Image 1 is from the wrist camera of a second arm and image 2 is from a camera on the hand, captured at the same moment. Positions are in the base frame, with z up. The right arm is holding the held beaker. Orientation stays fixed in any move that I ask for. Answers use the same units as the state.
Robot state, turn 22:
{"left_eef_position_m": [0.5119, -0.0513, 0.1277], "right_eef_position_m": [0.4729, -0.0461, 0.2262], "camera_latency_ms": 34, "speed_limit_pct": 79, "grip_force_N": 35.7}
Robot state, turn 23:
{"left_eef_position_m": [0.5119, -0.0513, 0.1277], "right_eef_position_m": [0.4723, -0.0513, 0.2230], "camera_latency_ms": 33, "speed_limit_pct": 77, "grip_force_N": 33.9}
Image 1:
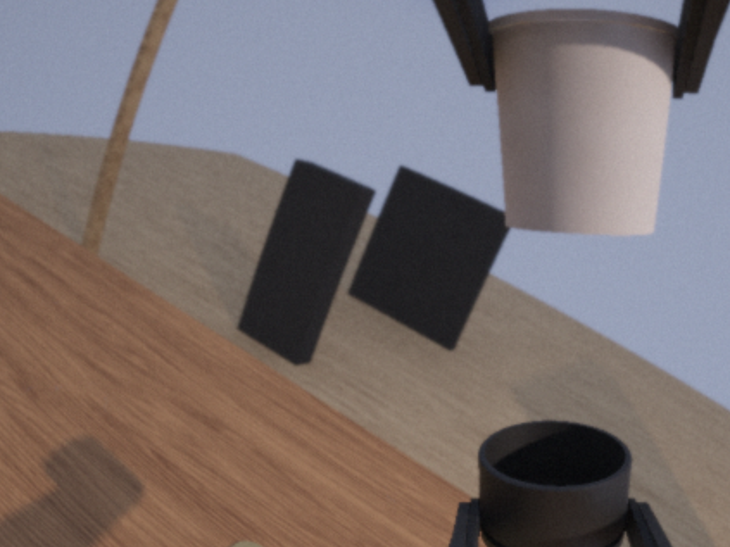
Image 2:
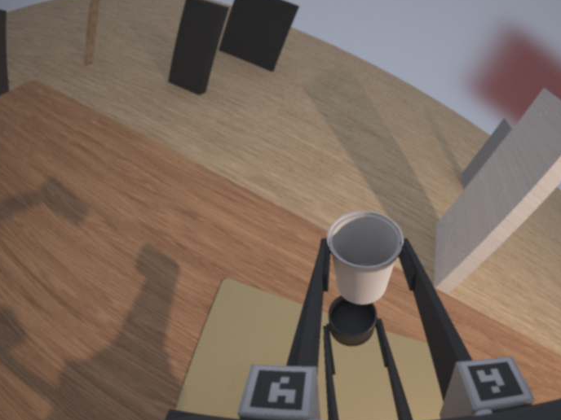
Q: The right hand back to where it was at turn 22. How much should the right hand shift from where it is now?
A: [0.0006, 0.0052, 0.0032]
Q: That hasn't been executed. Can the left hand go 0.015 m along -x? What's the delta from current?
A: [-0.0150, 0.0000, 0.0000]
